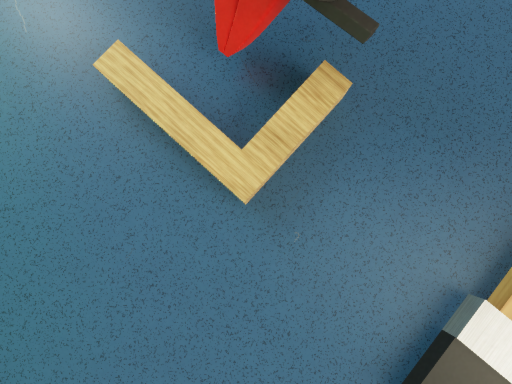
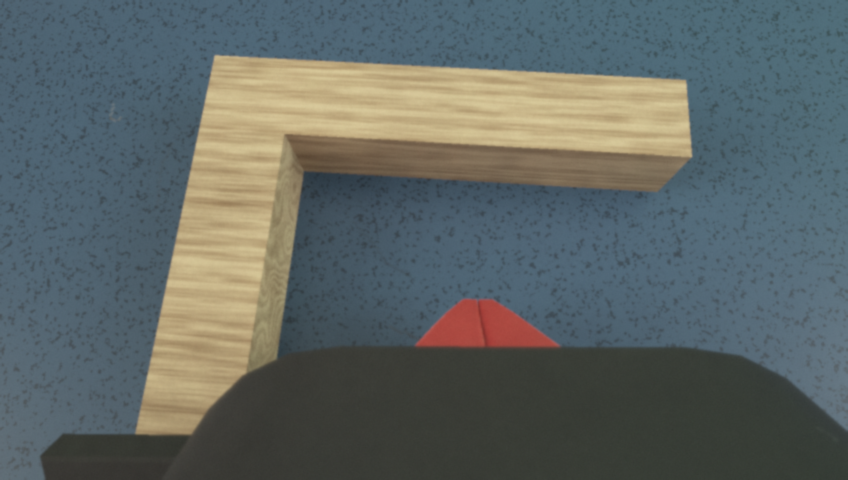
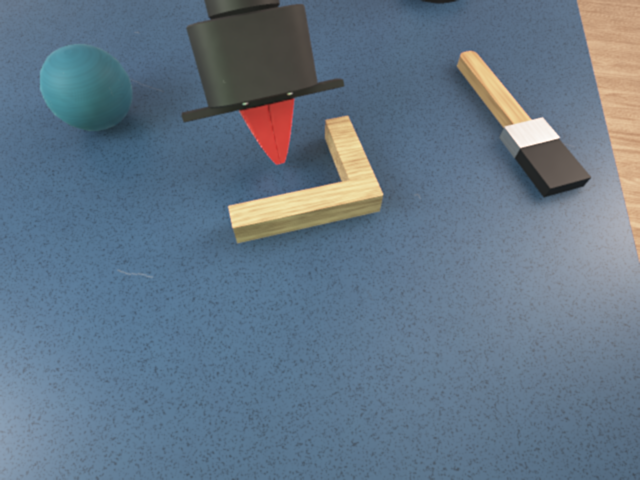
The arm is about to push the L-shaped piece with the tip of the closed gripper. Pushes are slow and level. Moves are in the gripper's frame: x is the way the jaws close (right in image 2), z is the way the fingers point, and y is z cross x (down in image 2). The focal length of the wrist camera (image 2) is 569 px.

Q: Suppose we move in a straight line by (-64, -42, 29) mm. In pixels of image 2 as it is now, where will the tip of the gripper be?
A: (221, 133)

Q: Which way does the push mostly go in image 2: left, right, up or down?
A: left

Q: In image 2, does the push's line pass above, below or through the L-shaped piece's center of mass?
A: Below it

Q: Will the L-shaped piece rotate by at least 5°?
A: Yes.
